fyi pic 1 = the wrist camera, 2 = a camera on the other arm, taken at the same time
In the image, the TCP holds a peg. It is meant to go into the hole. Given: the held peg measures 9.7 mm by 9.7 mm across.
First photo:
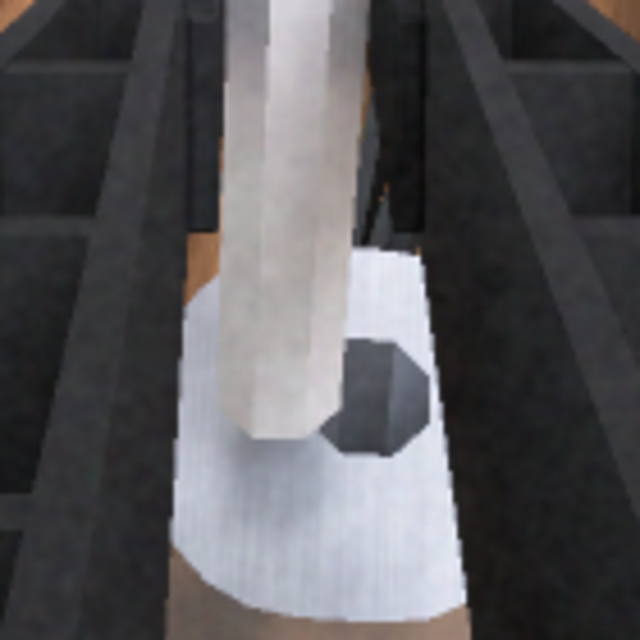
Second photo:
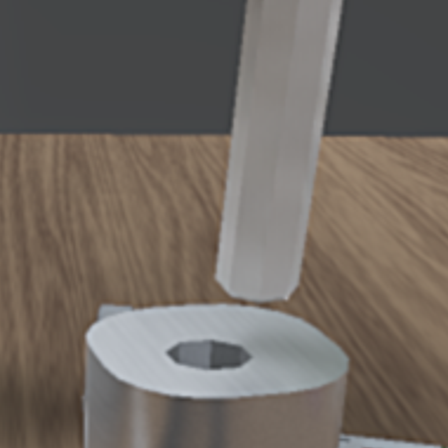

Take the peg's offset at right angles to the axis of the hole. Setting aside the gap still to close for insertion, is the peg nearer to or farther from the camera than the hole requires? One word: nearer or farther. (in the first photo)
nearer

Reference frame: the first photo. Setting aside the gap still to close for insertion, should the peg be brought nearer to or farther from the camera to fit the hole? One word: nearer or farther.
farther

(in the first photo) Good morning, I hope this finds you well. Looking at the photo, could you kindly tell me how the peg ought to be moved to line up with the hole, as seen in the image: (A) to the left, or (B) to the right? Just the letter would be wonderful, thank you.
B

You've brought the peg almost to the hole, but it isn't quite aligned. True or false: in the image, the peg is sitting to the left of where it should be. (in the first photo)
True

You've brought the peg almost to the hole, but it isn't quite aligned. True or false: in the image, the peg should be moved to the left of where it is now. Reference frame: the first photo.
False

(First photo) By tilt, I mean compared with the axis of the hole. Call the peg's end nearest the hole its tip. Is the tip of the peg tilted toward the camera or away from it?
toward

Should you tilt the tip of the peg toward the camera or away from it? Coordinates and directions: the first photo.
away

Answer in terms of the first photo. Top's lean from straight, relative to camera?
9° away from the camera.
